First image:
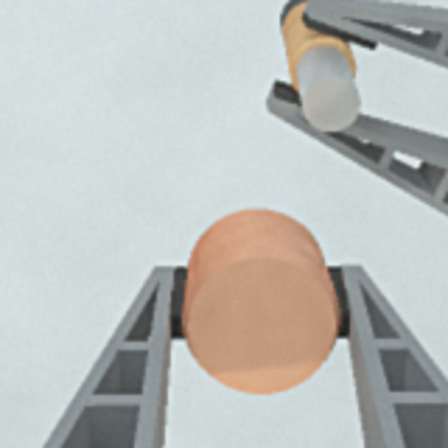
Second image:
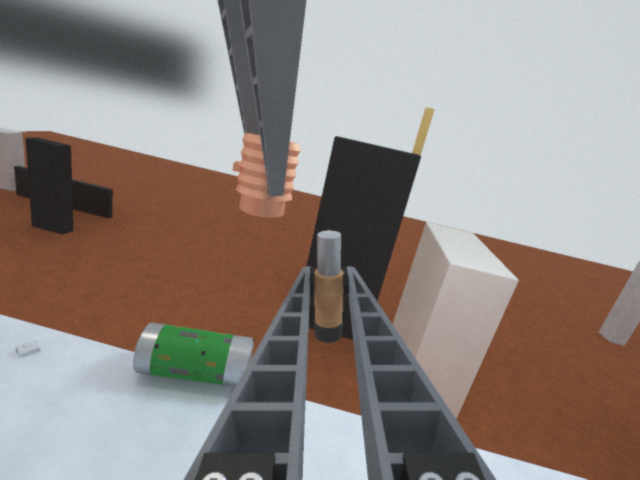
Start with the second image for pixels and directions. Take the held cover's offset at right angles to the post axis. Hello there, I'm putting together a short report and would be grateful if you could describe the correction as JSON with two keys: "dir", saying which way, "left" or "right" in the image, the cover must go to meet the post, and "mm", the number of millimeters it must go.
{"dir": "right", "mm": 32.7}
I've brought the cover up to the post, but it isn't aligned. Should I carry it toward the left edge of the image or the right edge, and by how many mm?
The right edge, 32.7 mm
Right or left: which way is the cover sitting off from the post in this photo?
left
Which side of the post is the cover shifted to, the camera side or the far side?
The far side, 6.1 mm.
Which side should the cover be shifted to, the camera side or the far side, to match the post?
The camera side, 6.1 mm.
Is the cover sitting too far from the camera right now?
Yes
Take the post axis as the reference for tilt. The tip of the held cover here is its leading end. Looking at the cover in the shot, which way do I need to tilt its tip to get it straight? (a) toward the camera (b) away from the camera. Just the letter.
b
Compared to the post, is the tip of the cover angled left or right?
Left.
